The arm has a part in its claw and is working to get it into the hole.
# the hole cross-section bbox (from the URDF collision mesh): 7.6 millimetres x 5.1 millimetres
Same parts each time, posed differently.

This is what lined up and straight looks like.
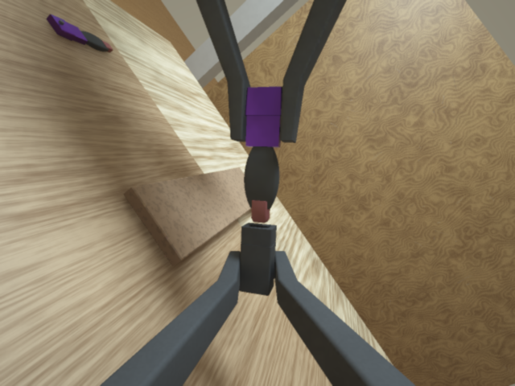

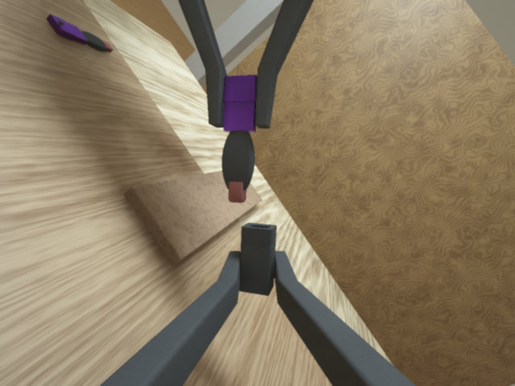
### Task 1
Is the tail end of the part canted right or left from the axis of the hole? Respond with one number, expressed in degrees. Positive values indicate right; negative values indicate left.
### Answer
0
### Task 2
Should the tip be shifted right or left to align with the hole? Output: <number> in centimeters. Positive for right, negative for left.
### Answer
0.91
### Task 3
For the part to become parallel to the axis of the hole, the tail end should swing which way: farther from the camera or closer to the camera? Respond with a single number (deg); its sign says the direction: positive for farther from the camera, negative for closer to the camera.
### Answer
-2
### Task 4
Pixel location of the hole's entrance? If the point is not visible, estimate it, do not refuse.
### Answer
(259, 225)
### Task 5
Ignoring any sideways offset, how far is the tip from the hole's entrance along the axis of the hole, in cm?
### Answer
0.76 cm

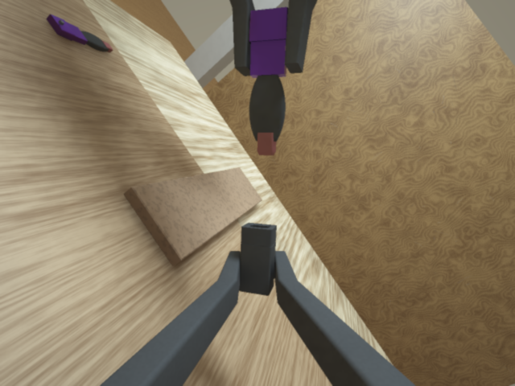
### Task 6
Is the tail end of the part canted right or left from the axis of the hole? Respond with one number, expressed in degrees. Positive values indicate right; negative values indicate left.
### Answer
-1
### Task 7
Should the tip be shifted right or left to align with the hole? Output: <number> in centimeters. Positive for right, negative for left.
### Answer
-0.11
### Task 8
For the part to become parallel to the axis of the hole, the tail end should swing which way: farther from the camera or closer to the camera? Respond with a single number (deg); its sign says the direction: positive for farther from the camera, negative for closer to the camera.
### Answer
5
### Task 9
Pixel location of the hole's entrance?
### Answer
(259, 225)
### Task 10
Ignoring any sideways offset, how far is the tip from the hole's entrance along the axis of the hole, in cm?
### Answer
2.59 cm
